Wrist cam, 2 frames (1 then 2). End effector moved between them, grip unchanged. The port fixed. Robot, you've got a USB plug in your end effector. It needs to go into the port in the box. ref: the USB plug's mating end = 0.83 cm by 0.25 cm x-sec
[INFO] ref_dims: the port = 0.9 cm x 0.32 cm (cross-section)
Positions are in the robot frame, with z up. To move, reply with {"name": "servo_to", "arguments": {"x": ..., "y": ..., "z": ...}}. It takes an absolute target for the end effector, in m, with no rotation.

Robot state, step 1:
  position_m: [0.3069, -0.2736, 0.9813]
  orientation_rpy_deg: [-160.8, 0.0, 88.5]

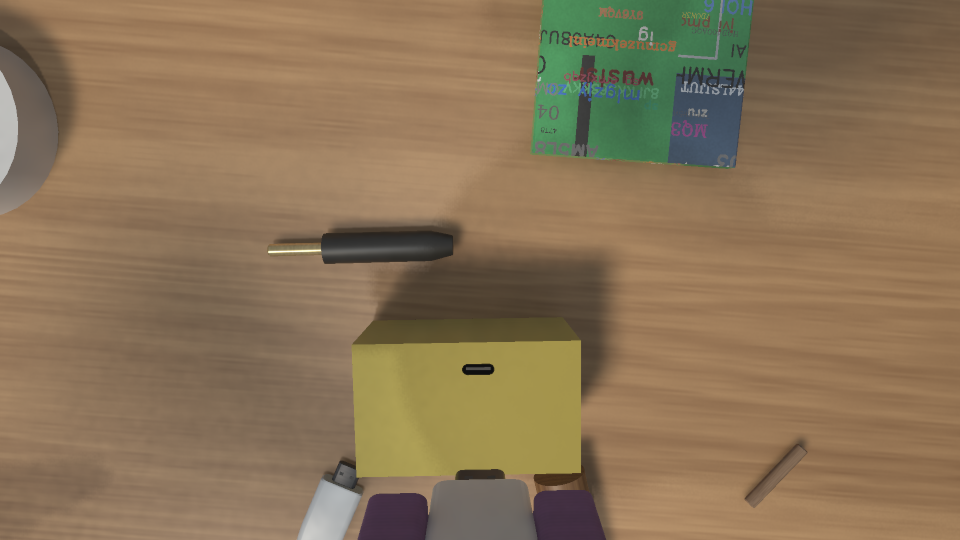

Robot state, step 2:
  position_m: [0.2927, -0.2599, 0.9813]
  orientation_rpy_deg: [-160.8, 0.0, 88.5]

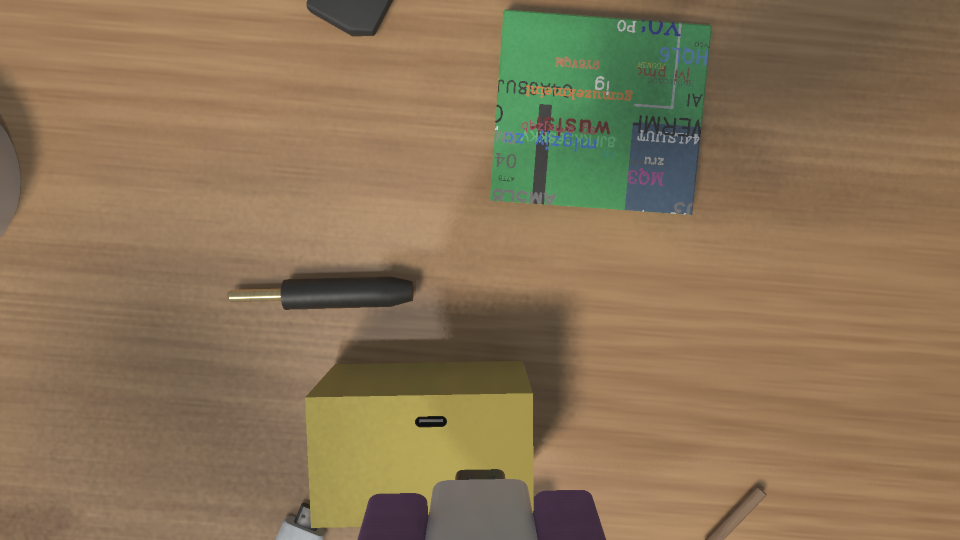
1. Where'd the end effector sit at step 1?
[0.3069, -0.2736, 0.9813]
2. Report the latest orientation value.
[-160.8, 0.0, 88.5]
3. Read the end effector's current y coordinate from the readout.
-0.2599
